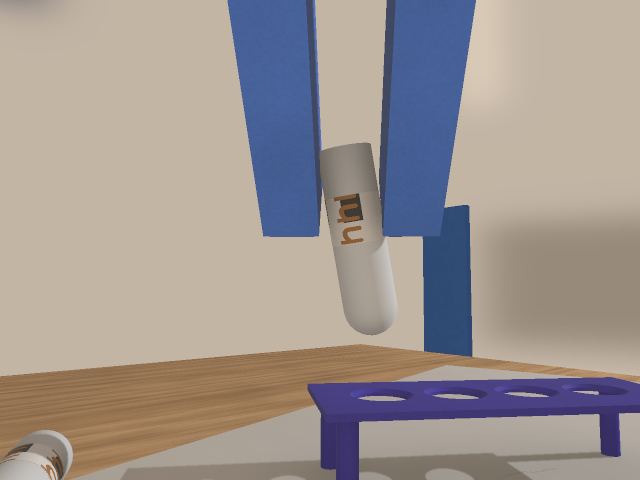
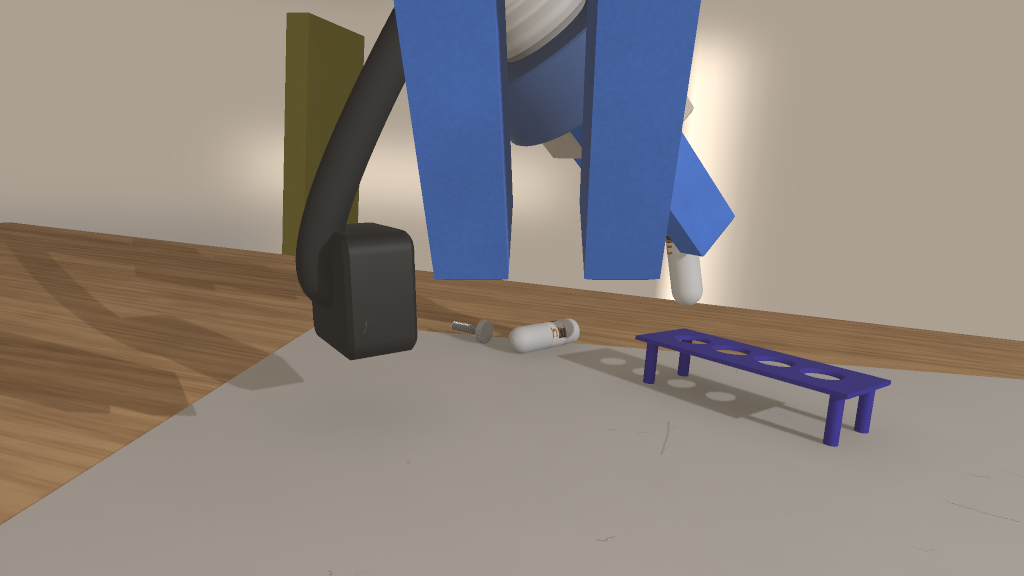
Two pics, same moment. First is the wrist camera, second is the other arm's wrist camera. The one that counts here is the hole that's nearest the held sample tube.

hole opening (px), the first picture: (381, 394)
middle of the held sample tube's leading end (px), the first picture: (374, 333)
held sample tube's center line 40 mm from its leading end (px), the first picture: (347, 171)
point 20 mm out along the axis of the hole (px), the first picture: (381, 312)
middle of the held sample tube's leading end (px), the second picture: (688, 305)
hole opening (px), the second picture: (693, 339)
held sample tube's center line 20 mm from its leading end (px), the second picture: (683, 259)
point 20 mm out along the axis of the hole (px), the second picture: (698, 294)
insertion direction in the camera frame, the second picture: [-0.07, 0.98, 0.16]
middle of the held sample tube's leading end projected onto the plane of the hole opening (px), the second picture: (684, 339)
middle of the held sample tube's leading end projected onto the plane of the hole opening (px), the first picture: (375, 396)
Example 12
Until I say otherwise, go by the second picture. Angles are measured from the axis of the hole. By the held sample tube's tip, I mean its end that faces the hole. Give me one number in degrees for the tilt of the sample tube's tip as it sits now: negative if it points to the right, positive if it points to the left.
-12°
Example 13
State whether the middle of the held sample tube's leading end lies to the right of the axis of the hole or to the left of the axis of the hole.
left
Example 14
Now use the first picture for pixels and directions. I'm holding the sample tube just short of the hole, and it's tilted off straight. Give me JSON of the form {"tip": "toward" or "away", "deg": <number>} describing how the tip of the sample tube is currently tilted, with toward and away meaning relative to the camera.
{"tip": "away", "deg": 8}
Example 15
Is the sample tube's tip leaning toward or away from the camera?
It's leaning away from the camera.
